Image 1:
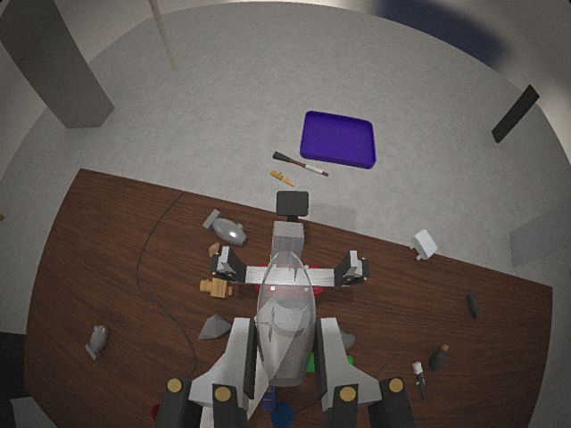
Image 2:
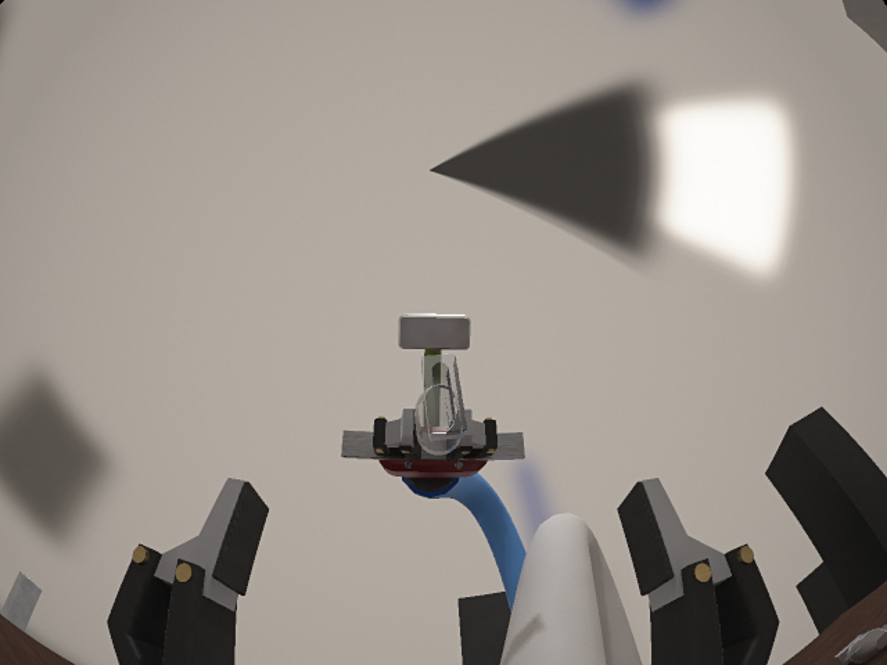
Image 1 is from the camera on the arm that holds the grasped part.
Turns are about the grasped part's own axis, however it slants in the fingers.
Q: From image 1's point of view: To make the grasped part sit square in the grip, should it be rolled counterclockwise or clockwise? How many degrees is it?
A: counterclockwise, 6 degrees
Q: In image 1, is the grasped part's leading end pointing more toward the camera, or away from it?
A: away
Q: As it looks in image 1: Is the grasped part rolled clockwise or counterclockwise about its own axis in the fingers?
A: clockwise
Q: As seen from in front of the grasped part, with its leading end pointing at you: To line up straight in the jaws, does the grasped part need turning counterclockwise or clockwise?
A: clockwise
